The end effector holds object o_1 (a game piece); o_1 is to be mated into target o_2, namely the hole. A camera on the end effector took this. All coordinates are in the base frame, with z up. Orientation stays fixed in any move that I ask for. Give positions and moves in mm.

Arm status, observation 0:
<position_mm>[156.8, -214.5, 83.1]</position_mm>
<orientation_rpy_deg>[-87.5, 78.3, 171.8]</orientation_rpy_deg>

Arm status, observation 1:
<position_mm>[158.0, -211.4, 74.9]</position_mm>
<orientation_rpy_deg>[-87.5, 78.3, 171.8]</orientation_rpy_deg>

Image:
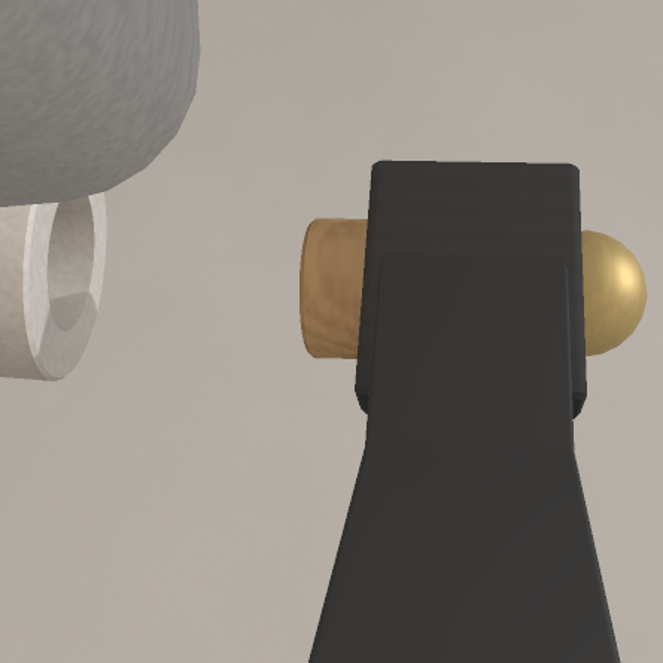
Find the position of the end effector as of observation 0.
[156.8, -214.5, 83.1]
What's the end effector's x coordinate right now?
158.0 mm
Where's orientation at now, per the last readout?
[-87.5, 78.3, 171.8]
